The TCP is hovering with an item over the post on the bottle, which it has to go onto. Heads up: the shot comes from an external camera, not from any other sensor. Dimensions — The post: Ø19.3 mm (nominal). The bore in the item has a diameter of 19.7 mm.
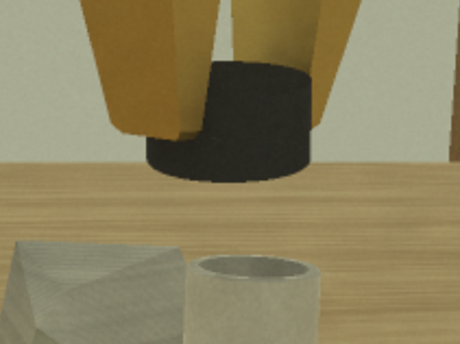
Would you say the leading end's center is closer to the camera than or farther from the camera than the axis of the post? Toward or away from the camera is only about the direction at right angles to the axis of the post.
Closer
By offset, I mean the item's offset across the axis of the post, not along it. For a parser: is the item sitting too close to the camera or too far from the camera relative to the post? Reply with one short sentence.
It is too close to the camera.
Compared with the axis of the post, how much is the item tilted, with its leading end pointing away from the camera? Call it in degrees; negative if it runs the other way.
7.5
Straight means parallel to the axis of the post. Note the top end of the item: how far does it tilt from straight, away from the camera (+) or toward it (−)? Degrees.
-7.5°
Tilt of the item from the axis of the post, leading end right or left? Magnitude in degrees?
Right, 2.4°
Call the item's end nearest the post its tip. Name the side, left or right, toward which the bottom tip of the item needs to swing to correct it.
left
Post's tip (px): (253, 266)
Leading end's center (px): (228, 161)
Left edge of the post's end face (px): (186, 263)
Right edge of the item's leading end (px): (310, 161)
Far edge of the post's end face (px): (254, 254)
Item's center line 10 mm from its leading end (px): (228, 89)
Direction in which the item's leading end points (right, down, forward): [0.00, 0.94, 0.35]
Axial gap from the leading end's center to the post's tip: 15.8 mm
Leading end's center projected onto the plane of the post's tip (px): (223, 273)
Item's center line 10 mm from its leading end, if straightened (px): (232, 88)
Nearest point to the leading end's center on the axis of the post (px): (259, 156)
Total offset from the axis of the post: 7.4 mm
